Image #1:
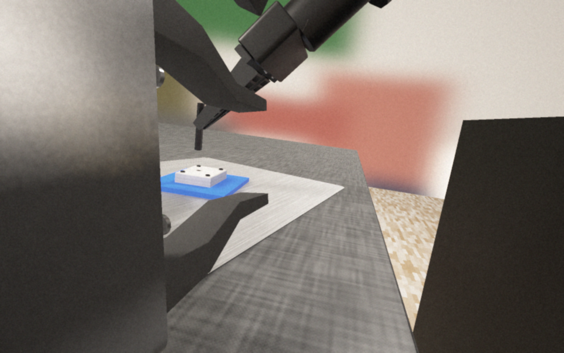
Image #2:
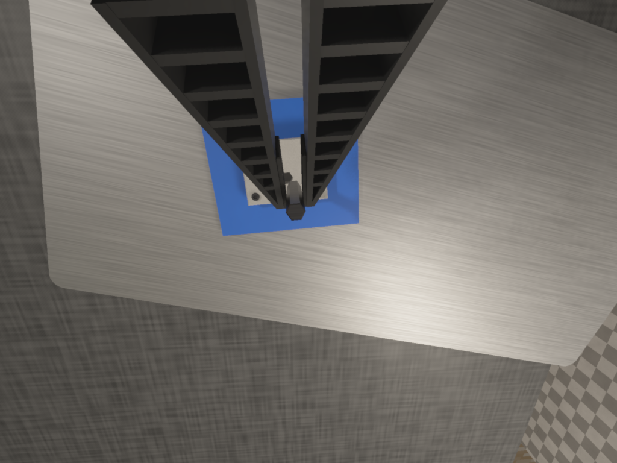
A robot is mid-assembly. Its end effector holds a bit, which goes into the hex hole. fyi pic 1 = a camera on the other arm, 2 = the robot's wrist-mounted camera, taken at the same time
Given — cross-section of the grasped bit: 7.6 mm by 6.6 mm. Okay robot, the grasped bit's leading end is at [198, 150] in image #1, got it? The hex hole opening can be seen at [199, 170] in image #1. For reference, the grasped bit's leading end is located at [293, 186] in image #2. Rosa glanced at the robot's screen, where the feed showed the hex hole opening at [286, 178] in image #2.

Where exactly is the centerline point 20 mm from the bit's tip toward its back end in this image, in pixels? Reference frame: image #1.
[199, 131]
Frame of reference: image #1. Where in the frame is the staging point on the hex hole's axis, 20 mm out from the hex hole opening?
[200, 152]
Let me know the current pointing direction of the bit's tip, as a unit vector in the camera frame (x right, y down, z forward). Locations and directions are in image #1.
[-0.12, 0.97, 0.20]
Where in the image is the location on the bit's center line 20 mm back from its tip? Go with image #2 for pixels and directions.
[294, 194]
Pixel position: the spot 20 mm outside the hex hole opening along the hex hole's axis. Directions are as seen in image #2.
[286, 184]
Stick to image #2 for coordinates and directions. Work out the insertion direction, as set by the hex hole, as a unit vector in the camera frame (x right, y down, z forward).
[-0.06, -0.34, 0.94]
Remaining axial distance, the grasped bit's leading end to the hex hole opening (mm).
22.6 mm
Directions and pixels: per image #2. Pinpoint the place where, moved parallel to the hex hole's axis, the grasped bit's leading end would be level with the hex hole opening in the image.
[293, 179]
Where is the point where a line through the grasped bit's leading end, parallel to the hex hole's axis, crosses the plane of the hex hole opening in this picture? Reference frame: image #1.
[196, 170]
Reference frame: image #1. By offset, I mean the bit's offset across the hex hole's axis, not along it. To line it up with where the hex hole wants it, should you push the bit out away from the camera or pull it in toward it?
Push out
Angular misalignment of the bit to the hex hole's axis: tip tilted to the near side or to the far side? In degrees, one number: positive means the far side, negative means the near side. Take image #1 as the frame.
0
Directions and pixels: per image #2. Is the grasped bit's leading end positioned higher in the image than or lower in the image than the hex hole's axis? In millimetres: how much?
Lower, 0.9 mm
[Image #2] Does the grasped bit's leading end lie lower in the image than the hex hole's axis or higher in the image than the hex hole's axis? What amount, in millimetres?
Lower, 0.9 mm
